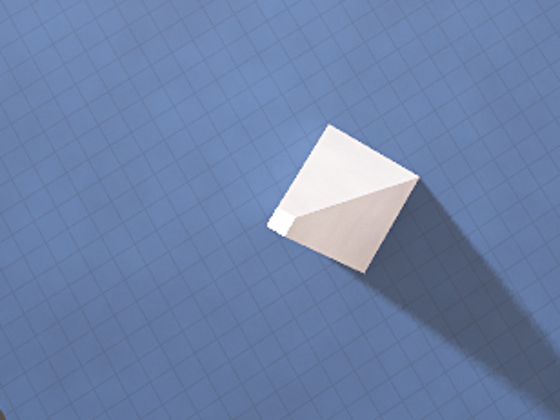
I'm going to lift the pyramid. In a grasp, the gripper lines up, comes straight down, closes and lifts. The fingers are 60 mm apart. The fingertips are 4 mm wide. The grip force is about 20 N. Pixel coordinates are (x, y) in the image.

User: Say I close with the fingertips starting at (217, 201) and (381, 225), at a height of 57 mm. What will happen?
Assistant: It's held firmly, and lifts cleanly.
